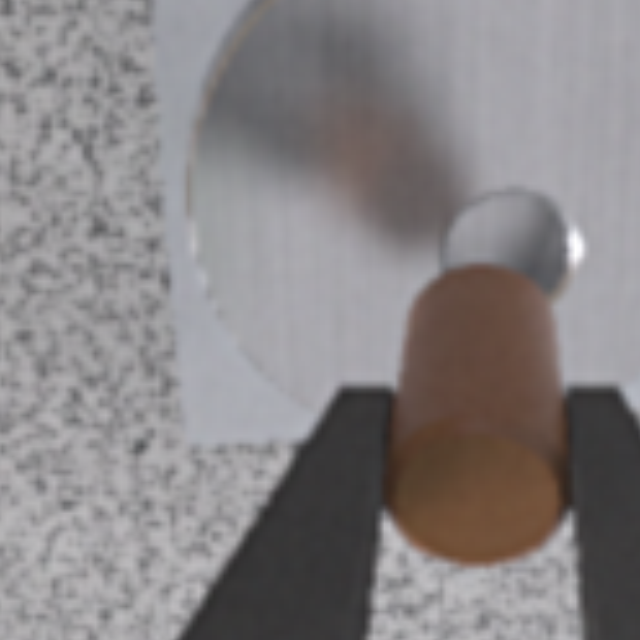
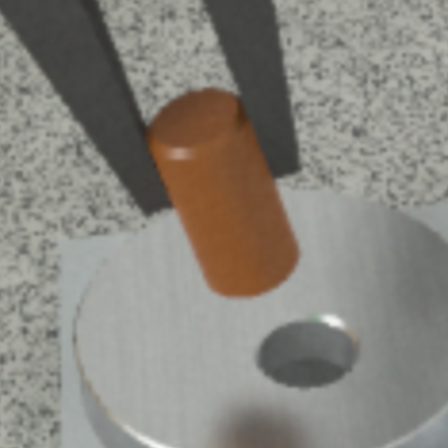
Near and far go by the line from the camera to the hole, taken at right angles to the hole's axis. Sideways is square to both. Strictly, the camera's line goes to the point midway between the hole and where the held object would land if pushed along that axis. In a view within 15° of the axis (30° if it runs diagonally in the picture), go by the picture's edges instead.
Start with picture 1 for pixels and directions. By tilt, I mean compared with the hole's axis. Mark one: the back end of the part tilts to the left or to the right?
left

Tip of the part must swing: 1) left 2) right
1

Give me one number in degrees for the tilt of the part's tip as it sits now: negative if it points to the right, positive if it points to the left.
-12°

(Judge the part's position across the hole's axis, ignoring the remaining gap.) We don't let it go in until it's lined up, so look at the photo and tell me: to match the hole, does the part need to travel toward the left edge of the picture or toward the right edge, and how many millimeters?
Toward the right edge, 10.7 mm

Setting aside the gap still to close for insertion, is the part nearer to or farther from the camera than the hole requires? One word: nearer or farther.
nearer
